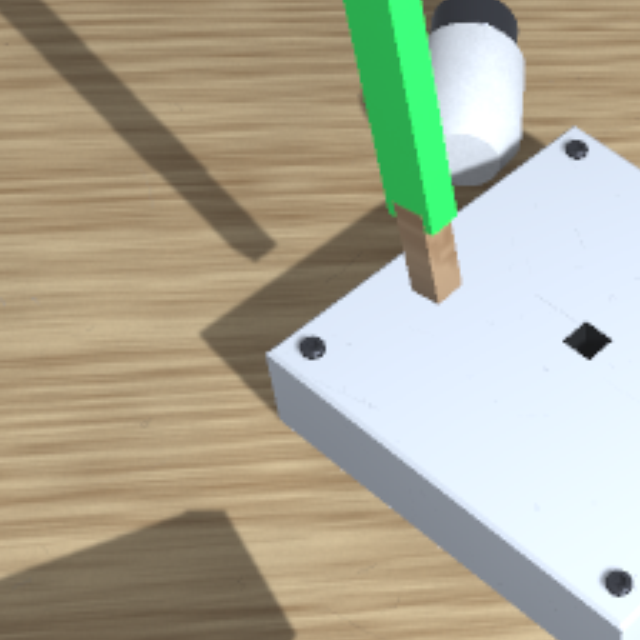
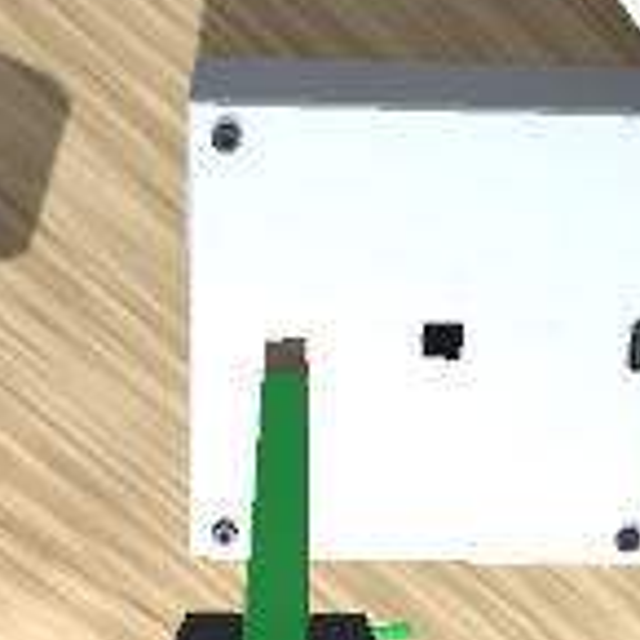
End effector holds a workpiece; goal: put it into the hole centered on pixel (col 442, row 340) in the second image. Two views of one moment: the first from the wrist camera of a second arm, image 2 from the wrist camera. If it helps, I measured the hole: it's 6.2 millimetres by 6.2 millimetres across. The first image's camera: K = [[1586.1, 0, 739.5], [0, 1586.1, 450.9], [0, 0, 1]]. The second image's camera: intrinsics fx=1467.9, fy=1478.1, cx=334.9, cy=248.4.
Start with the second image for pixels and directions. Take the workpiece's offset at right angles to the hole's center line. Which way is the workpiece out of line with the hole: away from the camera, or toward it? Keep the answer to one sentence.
It is out of line toward the camera.
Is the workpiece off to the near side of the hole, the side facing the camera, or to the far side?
near
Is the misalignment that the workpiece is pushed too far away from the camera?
No
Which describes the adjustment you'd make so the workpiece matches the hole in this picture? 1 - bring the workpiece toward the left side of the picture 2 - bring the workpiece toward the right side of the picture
2
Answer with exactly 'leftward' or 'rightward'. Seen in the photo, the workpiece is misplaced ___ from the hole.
leftward
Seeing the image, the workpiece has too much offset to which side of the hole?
The left
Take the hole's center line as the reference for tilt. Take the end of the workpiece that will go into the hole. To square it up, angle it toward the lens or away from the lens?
Toward the lens
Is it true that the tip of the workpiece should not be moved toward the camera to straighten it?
No
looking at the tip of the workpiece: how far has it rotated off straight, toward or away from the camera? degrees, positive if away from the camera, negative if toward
+6°
